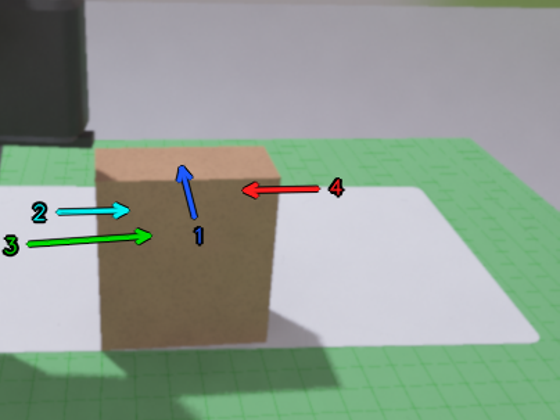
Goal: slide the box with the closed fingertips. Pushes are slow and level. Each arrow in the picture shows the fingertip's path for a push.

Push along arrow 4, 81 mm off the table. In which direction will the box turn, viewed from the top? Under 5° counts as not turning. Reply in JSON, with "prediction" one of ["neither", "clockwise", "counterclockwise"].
{"prediction": "neither"}
